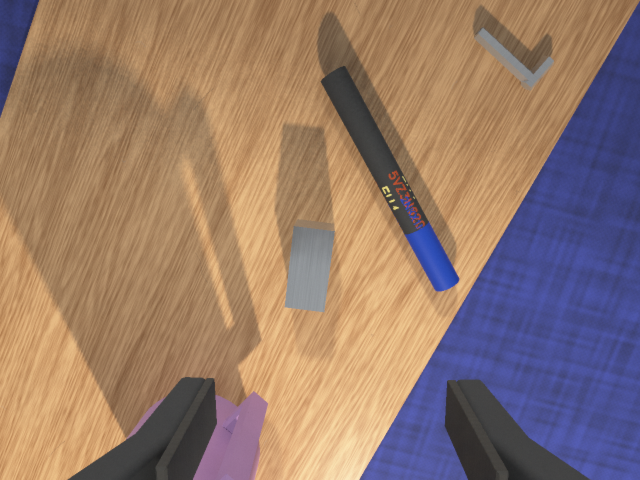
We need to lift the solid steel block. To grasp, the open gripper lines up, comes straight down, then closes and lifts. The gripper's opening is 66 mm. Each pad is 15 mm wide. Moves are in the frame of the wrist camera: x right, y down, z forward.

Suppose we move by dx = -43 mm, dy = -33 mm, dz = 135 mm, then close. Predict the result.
A finger hits the solid steel block on the way in.

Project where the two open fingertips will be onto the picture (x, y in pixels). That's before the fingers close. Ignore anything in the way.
(201, 262) and (309, 262)

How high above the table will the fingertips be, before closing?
7 mm

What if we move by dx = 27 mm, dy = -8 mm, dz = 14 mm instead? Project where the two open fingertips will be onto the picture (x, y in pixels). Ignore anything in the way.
(310, 359) and (517, 360)

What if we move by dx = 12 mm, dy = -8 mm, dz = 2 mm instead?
(257, 370) and (483, 372)
